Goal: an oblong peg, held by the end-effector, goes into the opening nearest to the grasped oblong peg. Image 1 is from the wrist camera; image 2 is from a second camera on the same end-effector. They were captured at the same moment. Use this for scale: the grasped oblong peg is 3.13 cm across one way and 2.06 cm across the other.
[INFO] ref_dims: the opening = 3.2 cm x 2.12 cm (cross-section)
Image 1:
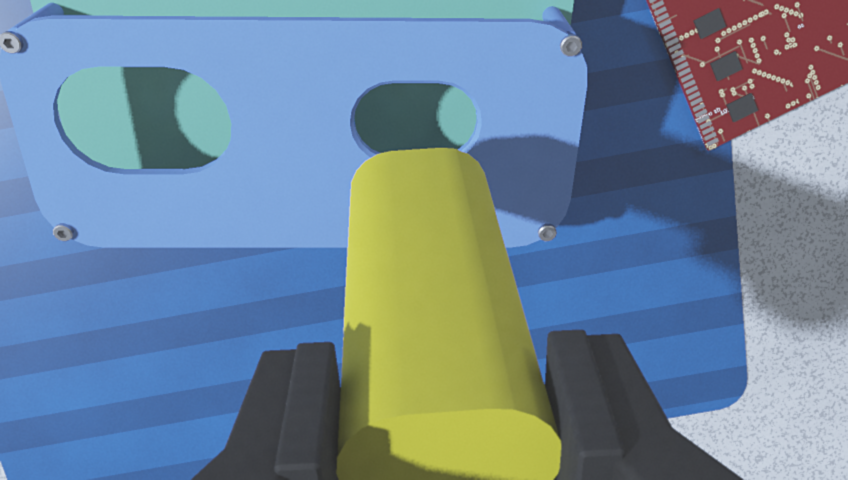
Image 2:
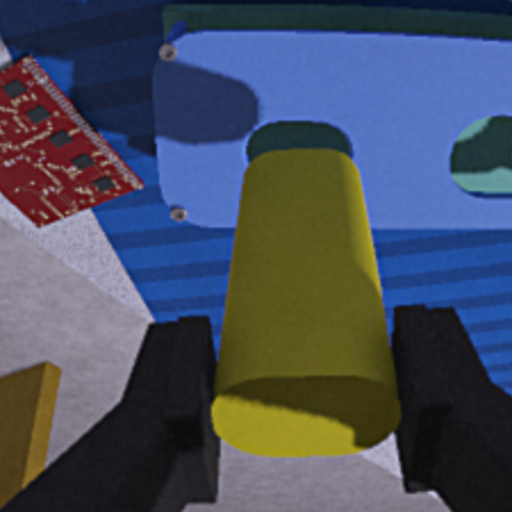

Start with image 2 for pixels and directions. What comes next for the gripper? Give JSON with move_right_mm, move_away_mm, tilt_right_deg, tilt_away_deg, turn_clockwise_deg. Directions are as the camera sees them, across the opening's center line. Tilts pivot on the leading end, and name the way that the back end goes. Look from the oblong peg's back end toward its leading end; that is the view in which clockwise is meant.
{"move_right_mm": -0.4, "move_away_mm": 4.5, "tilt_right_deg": 2, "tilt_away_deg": 0, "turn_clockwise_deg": 4}
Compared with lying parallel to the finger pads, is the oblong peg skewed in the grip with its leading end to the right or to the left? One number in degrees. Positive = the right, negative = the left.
+2
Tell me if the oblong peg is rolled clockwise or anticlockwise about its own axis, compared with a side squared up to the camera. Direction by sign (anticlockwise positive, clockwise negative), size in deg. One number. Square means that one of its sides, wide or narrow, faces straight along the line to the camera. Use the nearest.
+1
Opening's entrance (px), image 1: [415, 123]
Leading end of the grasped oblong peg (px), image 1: [418, 190]
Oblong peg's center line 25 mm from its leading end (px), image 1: [425, 249]
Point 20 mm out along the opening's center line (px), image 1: [417, 158]
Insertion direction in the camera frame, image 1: [-0.02, -0.53, 0.85]
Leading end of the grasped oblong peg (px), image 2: [301, 184]
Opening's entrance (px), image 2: [297, 154]
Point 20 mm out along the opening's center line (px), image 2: [300, 186]
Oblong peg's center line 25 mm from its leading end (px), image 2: [302, 236]
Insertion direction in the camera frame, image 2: [-0.01, -0.53, 0.85]
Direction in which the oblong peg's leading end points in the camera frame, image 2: [0.02, -0.53, 0.85]
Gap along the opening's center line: 27.3 mm
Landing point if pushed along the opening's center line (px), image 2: [298, 140]
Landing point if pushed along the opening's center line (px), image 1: [415, 139]
